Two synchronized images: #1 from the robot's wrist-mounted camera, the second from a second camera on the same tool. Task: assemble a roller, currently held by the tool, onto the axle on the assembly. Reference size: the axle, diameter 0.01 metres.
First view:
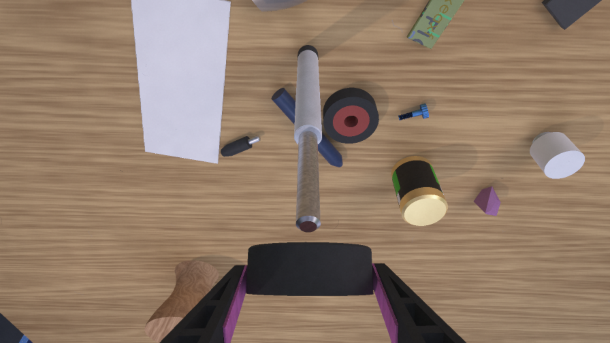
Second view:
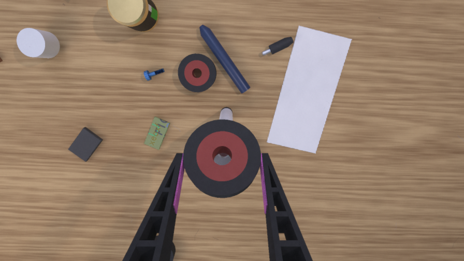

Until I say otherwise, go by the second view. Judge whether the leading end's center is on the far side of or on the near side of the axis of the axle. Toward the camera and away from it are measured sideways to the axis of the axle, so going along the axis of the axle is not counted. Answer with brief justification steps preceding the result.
The second view: leading end at [222, 161], axle at [223, 151]
The first view: leading end at [309, 248], axle at [308, 226]
Let g be the gap along the axis, d the offset away from the second view's camera, and s the offset to the right in the second view
s ≈ -0.4 mm
In the second view it looks 6.4 mm out along the axis: 0.29 g + 0.96 d = 6.4
In the first view it looks 7.6 mm out along the axis: 0.76 g - 0.64 d - 0.04 s = 7.6
Solving: g = 12.4 mm, d = 2.9 mm
Final answer: Far side
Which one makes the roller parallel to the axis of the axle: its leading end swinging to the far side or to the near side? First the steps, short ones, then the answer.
Leading end at [222, 161]
10 mm back along its center line: [222, 157]
If it were straight, that would be at [222, 167]
The difference has a component of 8.6 px to the near side
At about 1.61 px/mm, that's 8.6 / 1.61 = 5.3 mm
Its rear end leans asin(5.3 / 10) = 32° that way, so its leading end points to the far side
Final answer: Near side
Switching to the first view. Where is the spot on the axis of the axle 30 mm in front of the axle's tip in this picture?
[308, 296]
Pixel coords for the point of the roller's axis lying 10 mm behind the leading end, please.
[309, 276]
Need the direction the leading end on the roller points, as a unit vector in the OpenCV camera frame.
[0.00, -0.96, 0.29]
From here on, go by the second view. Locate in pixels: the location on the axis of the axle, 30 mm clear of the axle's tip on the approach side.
[222, 167]
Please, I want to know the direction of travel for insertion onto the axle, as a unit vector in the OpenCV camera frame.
[-0.01, -0.22, 0.98]
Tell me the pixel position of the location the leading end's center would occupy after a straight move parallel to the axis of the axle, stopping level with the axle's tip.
[223, 155]
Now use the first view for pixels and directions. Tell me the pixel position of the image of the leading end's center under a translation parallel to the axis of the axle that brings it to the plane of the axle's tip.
[309, 222]
